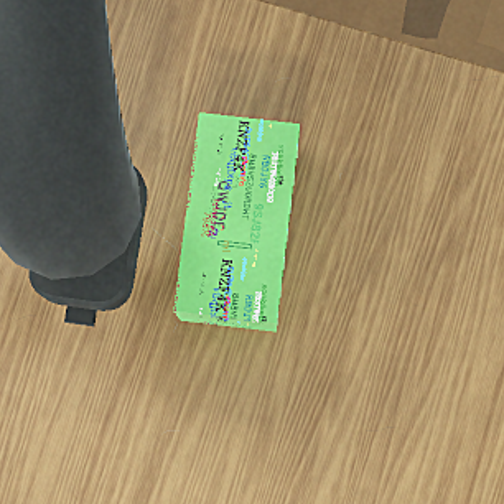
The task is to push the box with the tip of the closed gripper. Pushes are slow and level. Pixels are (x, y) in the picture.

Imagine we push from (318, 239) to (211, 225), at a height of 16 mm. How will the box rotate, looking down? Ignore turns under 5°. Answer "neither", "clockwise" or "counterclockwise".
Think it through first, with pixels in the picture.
In the picture, it goes mostly left.
The center of mass is at (238, 225).
The push's line passes through the center of mass.
Pushing left, through the center of mass, slides it with almost no turn.
Answer: neither
